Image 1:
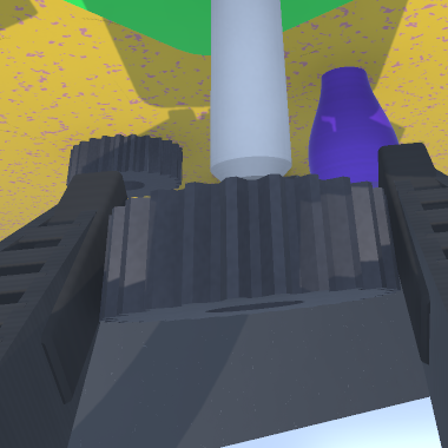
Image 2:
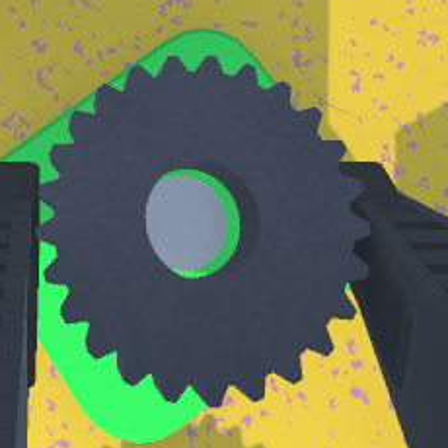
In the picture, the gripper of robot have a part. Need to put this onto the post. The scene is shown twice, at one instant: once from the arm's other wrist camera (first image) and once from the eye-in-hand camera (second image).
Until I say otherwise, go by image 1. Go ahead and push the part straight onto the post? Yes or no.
Yes. It's lined up and straight, so guide it straight on.
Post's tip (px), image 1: (252, 182)
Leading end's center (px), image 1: (252, 210)
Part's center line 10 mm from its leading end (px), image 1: (255, 293)
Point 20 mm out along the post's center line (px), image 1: (257, 352)
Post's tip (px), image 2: (184, 222)
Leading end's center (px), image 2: (188, 222)
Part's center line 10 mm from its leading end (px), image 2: (200, 220)
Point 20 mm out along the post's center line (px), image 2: (209, 217)
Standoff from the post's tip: 3.7 mm
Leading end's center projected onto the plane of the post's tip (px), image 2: (184, 223)
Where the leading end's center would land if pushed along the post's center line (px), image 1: (251, 182)

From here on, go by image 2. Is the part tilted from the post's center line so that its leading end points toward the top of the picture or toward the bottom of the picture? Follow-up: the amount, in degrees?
0°

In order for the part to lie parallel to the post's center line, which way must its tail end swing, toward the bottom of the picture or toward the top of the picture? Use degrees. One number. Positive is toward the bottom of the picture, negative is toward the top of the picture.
0
